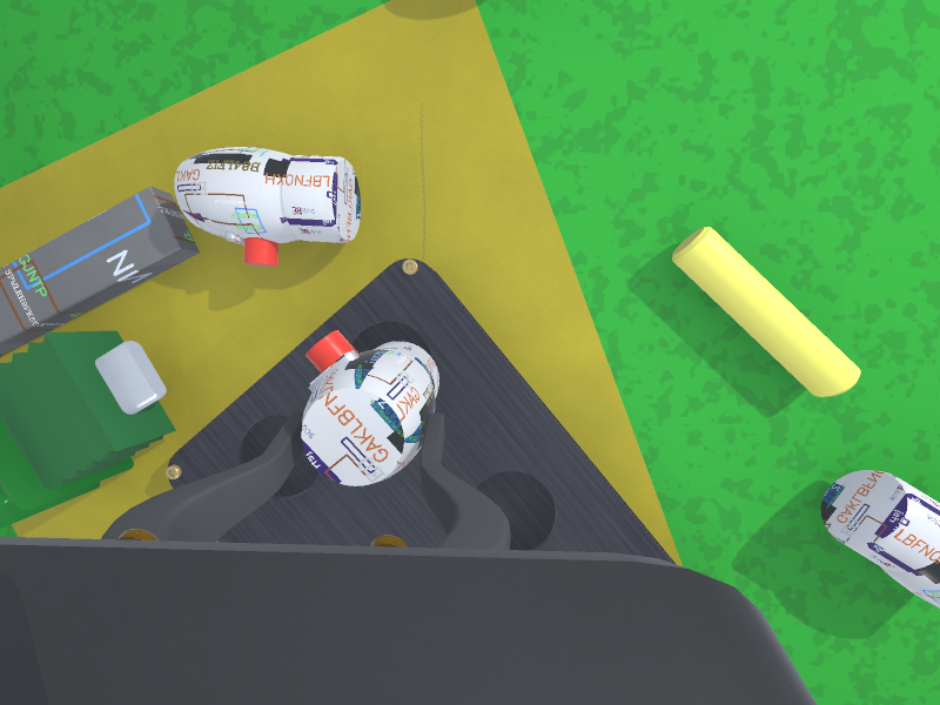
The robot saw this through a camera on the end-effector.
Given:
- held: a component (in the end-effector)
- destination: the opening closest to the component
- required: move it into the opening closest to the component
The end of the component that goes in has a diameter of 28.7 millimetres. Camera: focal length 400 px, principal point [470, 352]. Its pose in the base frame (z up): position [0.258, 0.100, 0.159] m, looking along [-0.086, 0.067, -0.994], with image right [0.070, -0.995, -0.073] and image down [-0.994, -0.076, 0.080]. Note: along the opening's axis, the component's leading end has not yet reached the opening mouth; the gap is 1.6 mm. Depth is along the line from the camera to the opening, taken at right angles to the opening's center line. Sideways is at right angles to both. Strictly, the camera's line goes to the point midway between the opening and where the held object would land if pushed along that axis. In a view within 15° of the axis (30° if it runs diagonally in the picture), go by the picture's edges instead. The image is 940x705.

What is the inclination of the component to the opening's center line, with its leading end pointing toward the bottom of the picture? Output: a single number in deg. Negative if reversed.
-6

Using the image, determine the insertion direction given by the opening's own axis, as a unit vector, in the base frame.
[0.00, 0.00, -1.00]

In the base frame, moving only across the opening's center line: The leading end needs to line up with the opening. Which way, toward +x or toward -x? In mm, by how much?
+x, 4 mm
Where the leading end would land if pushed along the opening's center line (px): [401, 378]

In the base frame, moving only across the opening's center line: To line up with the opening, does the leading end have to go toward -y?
No
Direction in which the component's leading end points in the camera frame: [0.03, -0.18, 0.98]
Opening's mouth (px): [389, 365]

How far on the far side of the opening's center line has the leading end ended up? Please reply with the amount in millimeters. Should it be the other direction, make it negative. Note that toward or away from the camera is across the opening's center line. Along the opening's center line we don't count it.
-2

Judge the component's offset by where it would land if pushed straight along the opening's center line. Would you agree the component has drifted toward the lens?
Yes
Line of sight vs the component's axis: 18°
